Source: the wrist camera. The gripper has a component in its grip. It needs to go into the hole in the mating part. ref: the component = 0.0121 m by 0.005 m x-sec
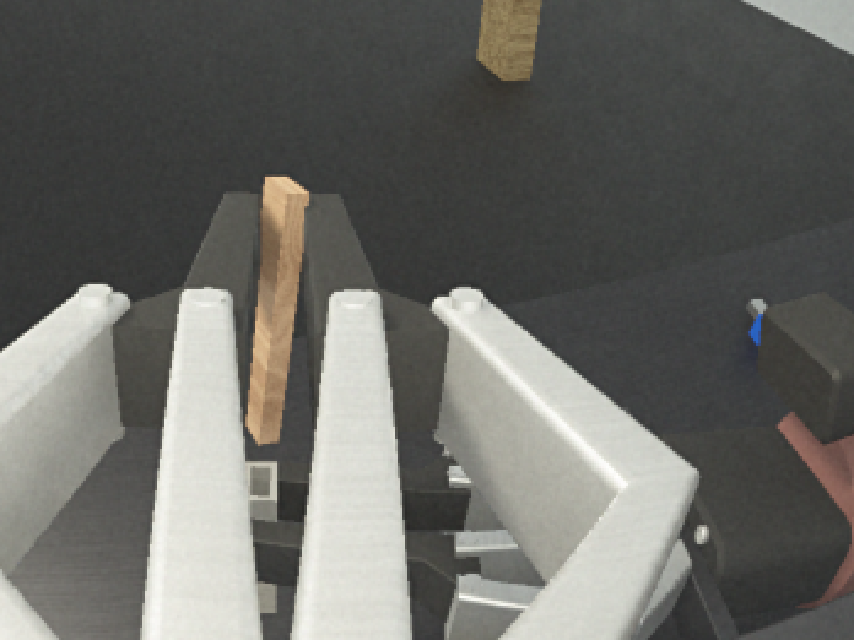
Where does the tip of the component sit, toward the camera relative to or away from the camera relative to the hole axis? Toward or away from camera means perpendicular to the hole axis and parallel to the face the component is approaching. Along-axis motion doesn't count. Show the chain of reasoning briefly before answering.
Leading end at [259, 428], hole at [260, 480]
Gap along the axis ≈ 19.7 mm
Pushed straight in, it lands at [259, 489]
Its miss has a component of 8.8 px toward the camera
Scale that way ≈ 2.41 px/mm
Offset = 8.8 / 2.41 = 3.7 mm
Answer: Toward

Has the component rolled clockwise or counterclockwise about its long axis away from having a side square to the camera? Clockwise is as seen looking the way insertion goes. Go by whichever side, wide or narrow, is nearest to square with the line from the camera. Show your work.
Across its leading end, its midline runs from [249, 430] to [269, 427]
Square to the camera, that would run from [249, 427] to [270, 430]
So it's rolled about 24° counterclockwise
Answer: Counterclockwise

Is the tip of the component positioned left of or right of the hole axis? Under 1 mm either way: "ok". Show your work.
Leading end at [259, 428], hole at [260, 480]
Gap along the axis ≈ 19.7 mm
Pushed straight in, it lands at [259, 489]
Its miss has a component of 0.4 px left
Scale that way ≈ 3.92 px/mm
Offset = 0.4 / 3.92 = 0.1 mm
Answer: ok

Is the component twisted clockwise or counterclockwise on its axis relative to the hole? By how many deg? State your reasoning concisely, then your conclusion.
Across its leading end, its midline runs from [249, 430] to [269, 427]
Matched to the hole, that would run from [249, 427] to [270, 429]
So it's rolled about 22° counterclockwise
Answer: Counterclockwise, 22°

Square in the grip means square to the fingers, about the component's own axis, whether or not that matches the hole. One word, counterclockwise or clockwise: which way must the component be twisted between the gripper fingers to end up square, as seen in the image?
clockwise

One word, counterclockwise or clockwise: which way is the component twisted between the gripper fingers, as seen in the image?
counterclockwise

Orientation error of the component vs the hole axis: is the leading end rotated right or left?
Left
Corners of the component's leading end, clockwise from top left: [241, 416], [260, 414], [278, 441], [258, 444]
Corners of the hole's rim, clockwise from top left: [251, 466], [270, 466], [270, 496], [249, 495]
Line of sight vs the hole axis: 50°
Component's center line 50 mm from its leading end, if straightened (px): [259, 235]
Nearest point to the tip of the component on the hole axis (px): [260, 420]
